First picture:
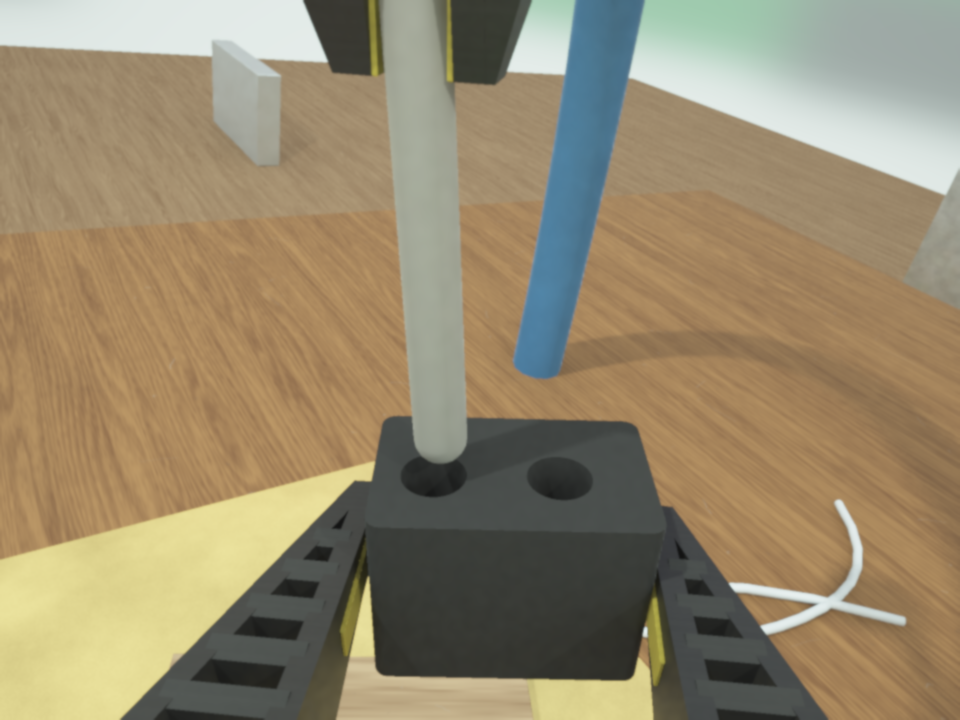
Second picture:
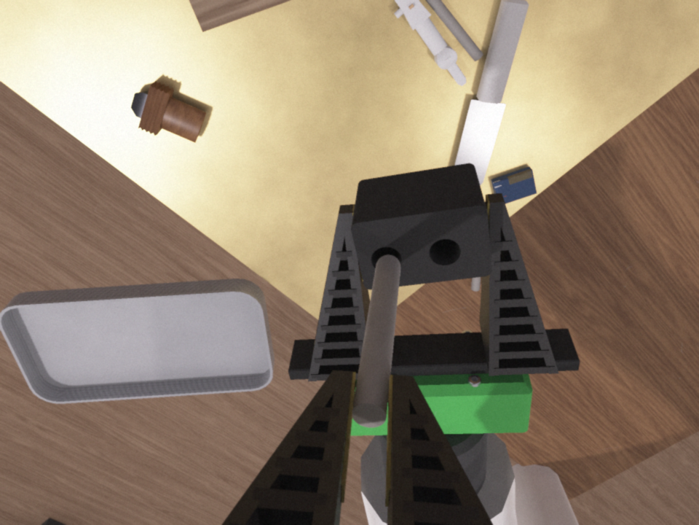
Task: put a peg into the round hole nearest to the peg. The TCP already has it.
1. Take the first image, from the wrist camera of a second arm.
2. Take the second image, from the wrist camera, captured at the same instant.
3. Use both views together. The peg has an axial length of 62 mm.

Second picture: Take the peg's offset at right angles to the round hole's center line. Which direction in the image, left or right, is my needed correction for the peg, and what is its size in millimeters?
Left, 0.9 mm
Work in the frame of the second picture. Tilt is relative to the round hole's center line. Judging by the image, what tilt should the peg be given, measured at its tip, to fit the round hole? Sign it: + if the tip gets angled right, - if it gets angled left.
-3°
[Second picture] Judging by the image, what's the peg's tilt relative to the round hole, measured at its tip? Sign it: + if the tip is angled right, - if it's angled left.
3°
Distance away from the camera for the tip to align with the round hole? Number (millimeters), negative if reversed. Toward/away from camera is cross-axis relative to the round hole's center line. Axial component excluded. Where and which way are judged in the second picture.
1.3
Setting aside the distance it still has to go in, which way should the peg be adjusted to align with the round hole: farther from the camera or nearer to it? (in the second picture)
Farther
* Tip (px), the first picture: [441, 457]
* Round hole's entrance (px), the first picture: [433, 474]
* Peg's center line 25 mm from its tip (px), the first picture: [432, 302]
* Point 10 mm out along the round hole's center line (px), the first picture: [433, 419]
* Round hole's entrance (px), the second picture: [386, 259]
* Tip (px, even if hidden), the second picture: [389, 260]
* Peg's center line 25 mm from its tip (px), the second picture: [382, 310]
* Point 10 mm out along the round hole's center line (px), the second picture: [385, 278]
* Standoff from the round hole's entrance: 2.4 mm
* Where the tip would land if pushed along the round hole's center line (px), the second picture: [389, 256]
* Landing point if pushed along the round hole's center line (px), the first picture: [441, 470]
